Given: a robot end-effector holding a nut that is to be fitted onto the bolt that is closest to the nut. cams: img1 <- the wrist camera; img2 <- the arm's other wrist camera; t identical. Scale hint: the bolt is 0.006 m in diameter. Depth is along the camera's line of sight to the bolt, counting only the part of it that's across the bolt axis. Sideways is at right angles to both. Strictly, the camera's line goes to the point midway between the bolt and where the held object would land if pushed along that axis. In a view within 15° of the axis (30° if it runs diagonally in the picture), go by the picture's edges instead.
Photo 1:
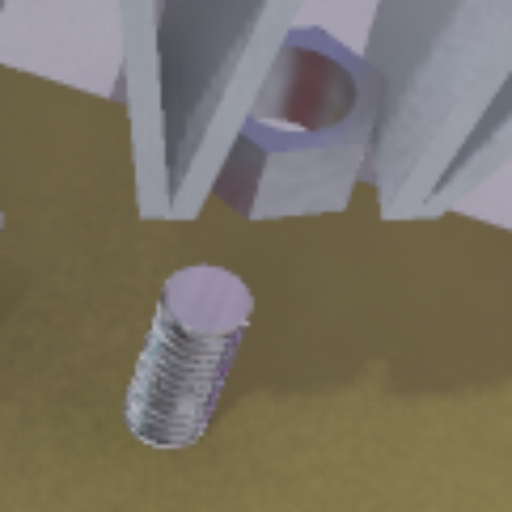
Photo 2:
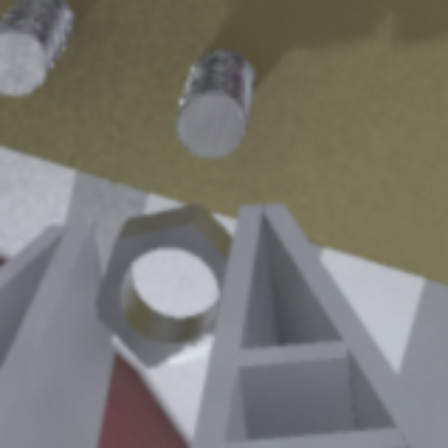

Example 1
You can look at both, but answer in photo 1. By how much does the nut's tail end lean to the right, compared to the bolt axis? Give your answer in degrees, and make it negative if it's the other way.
-3
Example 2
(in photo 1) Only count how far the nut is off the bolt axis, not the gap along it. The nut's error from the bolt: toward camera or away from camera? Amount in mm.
Toward camera, 4.8 mm.
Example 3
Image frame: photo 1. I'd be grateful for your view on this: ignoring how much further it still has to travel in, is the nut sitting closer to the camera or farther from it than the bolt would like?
closer
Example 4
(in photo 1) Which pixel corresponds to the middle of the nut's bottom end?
(271, 160)
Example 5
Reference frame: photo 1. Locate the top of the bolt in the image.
(208, 298)
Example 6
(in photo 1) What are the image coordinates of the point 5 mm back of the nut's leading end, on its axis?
(293, 89)
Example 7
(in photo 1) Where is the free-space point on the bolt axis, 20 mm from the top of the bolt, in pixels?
(293, 67)
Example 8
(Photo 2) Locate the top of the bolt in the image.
(210, 126)
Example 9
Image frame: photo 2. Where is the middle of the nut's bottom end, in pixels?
(179, 271)
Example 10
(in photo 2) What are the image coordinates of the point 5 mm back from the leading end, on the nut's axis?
(169, 296)
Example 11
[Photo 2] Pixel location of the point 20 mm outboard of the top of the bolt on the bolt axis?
(185, 222)
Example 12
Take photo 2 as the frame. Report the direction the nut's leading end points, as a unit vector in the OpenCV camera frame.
[0.01, -0.11, 0.99]
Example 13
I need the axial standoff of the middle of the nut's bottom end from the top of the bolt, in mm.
17.6
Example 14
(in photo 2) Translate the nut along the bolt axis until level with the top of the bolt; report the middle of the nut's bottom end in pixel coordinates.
(202, 180)
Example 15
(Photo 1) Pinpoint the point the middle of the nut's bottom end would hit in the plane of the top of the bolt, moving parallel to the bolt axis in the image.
(197, 356)
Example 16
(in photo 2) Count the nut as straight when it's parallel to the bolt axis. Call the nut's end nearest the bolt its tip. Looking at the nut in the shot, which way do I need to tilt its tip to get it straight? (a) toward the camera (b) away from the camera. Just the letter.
a
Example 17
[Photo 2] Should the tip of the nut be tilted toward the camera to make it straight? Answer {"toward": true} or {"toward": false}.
{"toward": true}
